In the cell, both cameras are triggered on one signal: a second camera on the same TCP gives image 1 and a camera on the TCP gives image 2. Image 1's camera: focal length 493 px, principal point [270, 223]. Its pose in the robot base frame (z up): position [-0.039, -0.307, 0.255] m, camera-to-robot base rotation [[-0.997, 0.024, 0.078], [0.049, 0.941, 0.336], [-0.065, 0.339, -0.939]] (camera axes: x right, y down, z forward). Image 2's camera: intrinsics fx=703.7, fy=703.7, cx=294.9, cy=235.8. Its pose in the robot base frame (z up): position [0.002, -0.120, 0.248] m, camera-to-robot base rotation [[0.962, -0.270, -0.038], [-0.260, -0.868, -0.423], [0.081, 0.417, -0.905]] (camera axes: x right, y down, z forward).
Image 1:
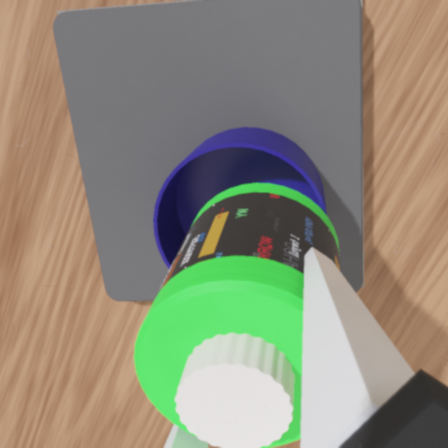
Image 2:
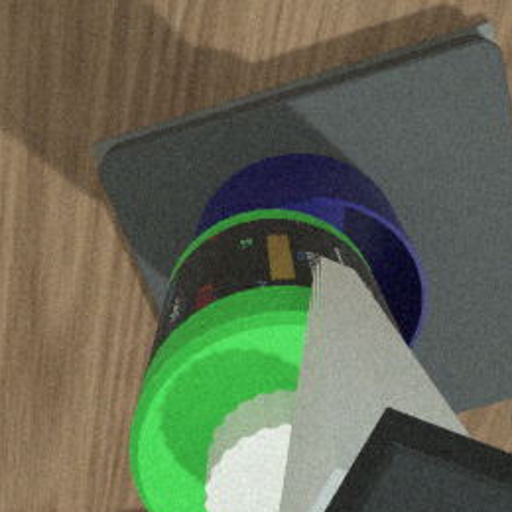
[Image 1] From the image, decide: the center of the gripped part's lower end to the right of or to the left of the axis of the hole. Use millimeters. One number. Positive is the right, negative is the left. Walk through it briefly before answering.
Leading end at [263, 251], hole at [239, 230]
Gap along the axis ≈ 5.7 mm
Pushed straight in, it lands at [264, 246]
Its miss has a component of 27.9 px to the right
Scale that way ≈ 2.32 px/mm
Offset = 27.9 / 2.32 = 12.0 mm
So: 12.0

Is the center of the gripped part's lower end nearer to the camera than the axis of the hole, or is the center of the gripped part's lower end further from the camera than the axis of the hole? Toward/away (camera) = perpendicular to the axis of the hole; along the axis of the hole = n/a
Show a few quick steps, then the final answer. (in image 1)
Image 1: leading end at [263, 251], hole at [239, 230]
Image 2: leading end at [271, 307], hole at [308, 309]
Let g be the gap along the axis, d the offset away from image 1's camera, and s the offset to the right in image 1
s ≈ 12.1 mm
In image 1 it looks 5.0 mm out along the axis: 0.37 g + 0.93 d - 0.07 s = 5.0
In image 2 it looks -2.7 mm out along the axis: 0.52 g - 0.84 d - 0.19 s = -2.7
Solving: g = 5.7 mm, d = 4.0 mm
So: Further

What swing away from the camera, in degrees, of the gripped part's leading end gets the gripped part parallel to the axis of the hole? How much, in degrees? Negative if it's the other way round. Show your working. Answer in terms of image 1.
Leading end at [263, 251]
50 mm back along its center line: [249, 324]
If it were straight, that would be at [251, 311]
The difference has a component of 14.5 px further from the camera
At about 2.65 px/mm, that's 14.5 / 2.65 = 5.5 mm
Its back end leans asin(5.5 / 50) = 6° that way, so its leading end points nearer to the camera
So: 6

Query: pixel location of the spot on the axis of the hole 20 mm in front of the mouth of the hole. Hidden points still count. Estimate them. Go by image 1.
[233, 248]

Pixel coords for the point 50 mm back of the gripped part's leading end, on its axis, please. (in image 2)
[280, 395]

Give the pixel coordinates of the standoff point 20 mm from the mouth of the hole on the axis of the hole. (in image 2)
[315, 345]

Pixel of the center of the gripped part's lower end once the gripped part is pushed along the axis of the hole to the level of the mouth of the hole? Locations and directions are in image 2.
[270, 298]

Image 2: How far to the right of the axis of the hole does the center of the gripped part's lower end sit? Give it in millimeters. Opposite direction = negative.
-11.2

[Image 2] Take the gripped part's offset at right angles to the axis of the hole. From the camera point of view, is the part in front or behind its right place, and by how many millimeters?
In front, 6.0 mm

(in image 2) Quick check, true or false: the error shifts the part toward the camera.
True
